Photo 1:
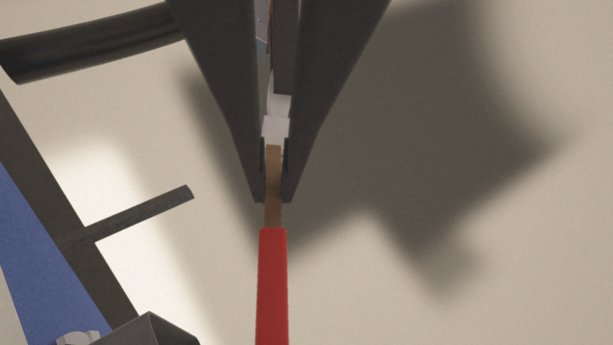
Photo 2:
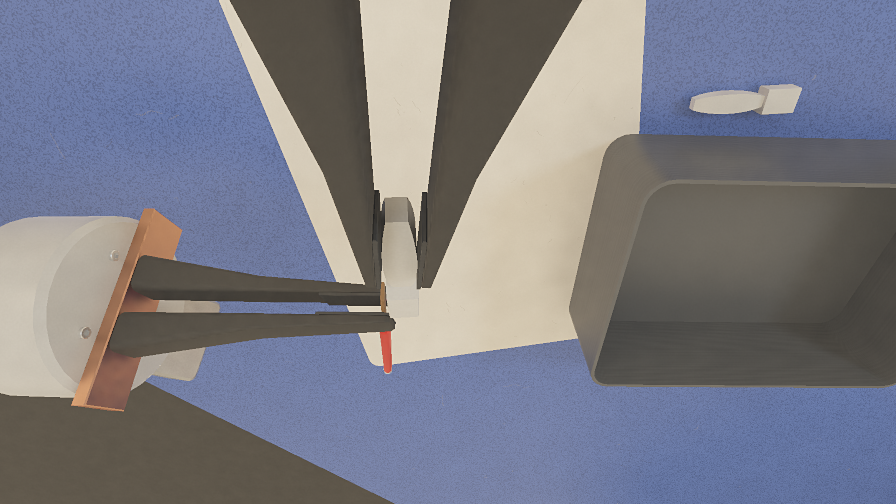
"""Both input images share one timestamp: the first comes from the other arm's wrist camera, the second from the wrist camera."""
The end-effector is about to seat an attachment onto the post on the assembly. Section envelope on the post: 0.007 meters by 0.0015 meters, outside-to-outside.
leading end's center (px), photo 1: (277, 155)
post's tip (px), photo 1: (273, 145)
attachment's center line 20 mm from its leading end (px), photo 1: (278, 125)
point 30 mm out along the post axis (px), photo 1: (273, 103)
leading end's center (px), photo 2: (403, 297)
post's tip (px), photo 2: (382, 290)
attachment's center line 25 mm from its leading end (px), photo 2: (401, 272)
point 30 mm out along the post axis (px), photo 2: (380, 258)
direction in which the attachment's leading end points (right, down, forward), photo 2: [-0.07, 0.41, 0.91]
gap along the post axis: 1.0 mm
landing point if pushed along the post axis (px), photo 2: (403, 297)
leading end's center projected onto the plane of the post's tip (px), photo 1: (277, 157)

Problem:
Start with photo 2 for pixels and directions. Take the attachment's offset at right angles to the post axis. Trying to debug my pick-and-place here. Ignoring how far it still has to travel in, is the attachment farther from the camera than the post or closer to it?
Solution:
Closer

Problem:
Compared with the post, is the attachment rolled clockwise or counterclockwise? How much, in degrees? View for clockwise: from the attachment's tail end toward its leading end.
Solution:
3° counterclockwise

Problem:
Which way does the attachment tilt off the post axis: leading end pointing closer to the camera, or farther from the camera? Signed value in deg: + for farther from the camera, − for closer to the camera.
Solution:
+1

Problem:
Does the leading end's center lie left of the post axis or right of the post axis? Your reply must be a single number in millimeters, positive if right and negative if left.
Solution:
+8.0

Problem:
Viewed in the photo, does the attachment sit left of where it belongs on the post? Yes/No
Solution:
No

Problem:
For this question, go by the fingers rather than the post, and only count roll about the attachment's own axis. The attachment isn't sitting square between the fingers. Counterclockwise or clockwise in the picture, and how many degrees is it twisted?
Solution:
Counterclockwise, 3°

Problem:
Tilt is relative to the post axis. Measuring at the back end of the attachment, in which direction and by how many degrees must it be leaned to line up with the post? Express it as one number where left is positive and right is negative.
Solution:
-3°
